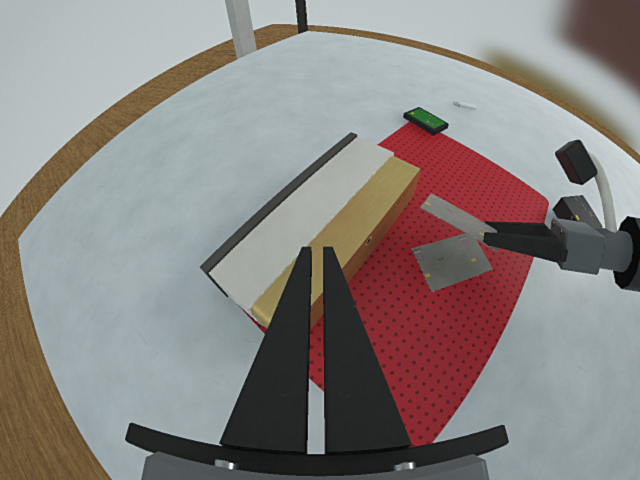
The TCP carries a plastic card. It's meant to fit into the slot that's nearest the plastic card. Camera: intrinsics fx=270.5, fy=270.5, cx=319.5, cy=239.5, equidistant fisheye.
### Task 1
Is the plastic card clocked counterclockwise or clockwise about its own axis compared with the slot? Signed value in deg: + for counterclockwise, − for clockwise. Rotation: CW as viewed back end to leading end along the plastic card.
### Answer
-25

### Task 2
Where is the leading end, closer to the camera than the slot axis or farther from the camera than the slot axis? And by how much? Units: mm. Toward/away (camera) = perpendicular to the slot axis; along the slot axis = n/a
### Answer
Unclear from this view: somewhere between 18.0 mm closer and 5.0 mm farther. A closer look or another angle would help.

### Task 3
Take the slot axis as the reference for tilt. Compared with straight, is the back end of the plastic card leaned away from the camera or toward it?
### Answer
Away from the camera

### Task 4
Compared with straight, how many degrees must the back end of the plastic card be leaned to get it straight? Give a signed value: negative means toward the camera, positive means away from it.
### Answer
-2°

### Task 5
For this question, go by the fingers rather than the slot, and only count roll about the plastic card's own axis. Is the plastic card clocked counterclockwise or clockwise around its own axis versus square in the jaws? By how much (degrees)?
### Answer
8 degrees counterclockwise

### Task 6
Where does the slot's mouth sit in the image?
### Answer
(404, 194)

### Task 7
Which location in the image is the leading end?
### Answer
(426, 199)

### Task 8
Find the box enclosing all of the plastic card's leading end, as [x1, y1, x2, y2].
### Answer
[420, 193, 430, 207]

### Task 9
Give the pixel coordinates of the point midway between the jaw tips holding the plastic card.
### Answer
(483, 231)

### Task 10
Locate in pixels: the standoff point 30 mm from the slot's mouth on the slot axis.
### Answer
(429, 207)

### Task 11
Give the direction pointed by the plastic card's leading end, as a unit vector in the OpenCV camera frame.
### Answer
[-0.81, -0.48, 0.34]

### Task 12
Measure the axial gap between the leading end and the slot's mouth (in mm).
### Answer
23.8

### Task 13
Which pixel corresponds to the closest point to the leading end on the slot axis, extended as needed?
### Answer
(423, 205)

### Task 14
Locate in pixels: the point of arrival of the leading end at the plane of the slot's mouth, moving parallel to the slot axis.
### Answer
(406, 189)
